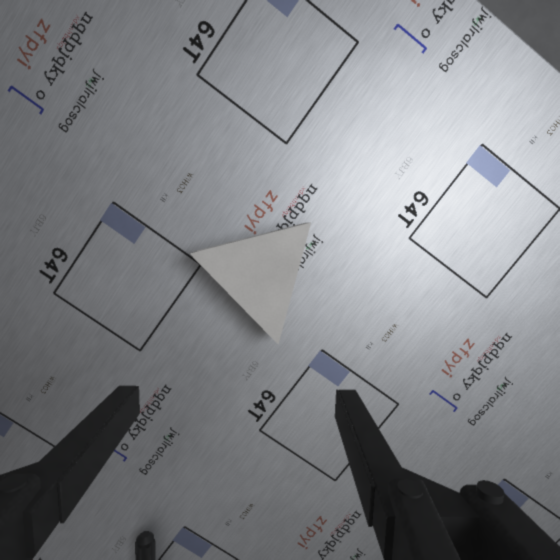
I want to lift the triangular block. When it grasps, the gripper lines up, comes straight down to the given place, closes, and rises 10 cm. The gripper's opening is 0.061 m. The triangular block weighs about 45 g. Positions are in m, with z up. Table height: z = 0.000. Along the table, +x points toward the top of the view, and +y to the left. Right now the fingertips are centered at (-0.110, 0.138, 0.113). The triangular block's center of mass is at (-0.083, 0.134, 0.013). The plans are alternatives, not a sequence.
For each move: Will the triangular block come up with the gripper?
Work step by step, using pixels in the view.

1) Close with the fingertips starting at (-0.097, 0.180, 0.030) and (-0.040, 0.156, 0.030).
Open fingertips: (172, 303) and (214, 192)
Their height above the table: 0.030 m
Way in: clear.
Between the pads: nothing. They close 0.004 m short of it.
Answer: No.

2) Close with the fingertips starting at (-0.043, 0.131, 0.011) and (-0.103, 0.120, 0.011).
Open fingertips: (265, 199) and (286, 305)
Their height above the table: 0.011 m
Way in: a finger hits the triangular block at (287, 311).
Answer: No.
